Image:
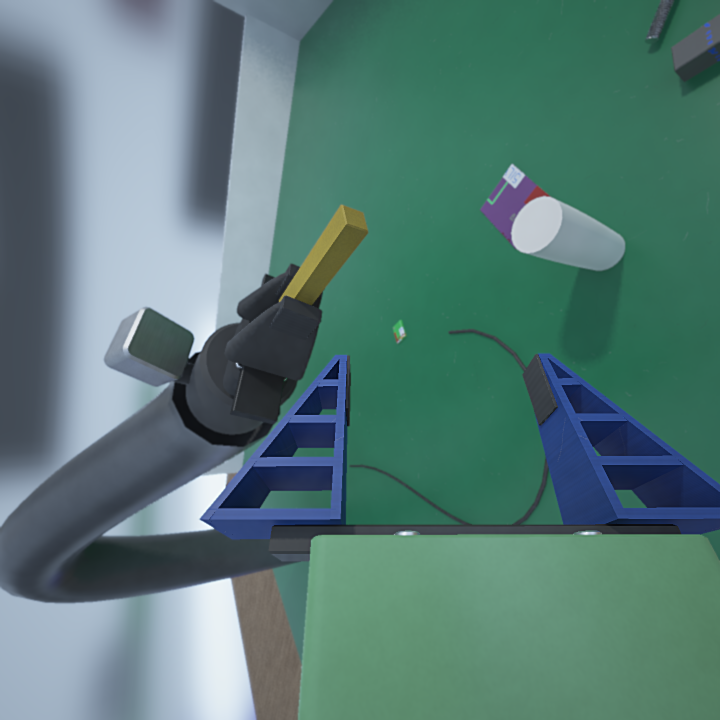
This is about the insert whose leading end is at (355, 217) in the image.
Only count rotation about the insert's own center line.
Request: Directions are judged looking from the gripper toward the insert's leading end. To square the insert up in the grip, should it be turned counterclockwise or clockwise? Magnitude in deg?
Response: Counterclockwise, 15 degrees
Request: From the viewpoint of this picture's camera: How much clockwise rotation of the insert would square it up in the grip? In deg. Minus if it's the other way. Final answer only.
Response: 15
